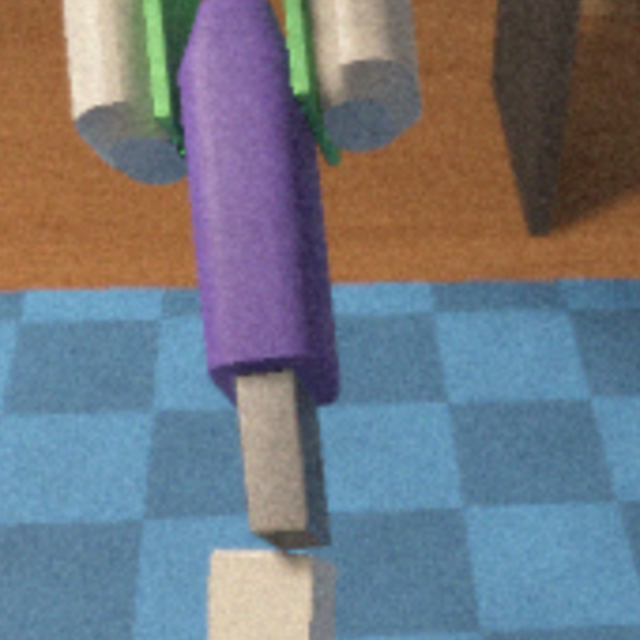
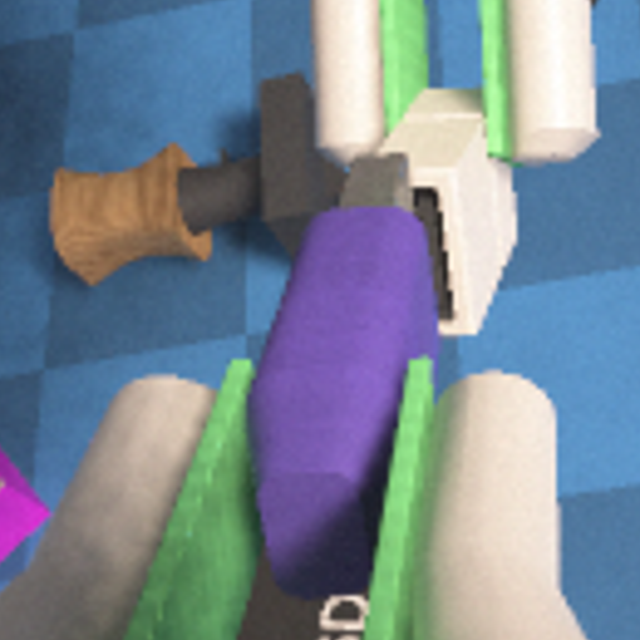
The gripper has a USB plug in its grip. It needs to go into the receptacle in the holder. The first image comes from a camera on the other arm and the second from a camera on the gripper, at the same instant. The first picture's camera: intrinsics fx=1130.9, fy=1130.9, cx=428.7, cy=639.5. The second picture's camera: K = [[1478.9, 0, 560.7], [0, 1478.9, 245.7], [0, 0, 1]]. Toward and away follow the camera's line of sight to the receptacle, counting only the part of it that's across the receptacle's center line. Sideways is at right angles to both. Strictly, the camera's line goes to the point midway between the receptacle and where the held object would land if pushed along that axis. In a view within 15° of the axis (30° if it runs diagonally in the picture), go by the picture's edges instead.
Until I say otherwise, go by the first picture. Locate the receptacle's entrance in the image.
[278, 556]
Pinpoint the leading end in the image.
[293, 540]
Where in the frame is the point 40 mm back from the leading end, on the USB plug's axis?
[244, 48]
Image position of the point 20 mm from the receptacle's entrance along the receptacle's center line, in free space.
[285, 313]
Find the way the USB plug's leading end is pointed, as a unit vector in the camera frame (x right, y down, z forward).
[0.10, 0.99, -0.04]
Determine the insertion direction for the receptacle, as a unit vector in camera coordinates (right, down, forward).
[-0.03, 1.00, 0.02]
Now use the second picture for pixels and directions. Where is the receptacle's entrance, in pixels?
[419, 256]
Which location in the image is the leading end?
[389, 221]
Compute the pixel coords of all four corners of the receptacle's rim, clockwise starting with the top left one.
[382, 189], [438, 187], [455, 322], [401, 323]
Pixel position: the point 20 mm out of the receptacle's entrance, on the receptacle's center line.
[357, 370]
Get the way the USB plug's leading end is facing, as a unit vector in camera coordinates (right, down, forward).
[-0.01, -0.44, 0.90]
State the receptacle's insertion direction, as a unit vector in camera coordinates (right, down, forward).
[0.13, -0.40, 0.91]
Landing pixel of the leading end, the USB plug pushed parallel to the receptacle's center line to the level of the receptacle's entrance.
[392, 215]
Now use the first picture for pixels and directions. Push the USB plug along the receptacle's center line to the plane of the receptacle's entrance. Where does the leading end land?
[292, 554]
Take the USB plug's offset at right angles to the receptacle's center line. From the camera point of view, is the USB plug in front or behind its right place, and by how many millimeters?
In front, 4.0 mm
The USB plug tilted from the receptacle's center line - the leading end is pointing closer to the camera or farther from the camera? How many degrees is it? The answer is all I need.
closer, 4.5°
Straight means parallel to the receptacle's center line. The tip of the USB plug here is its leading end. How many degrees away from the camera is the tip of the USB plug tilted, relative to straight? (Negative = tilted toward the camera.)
-4.5°
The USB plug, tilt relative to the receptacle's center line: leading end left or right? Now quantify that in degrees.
right, 7.1°
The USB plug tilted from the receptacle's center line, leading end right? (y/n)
yes
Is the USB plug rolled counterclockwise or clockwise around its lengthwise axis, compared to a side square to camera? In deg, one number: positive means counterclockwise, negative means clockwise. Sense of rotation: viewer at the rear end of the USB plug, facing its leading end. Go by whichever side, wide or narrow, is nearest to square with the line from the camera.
-9.3
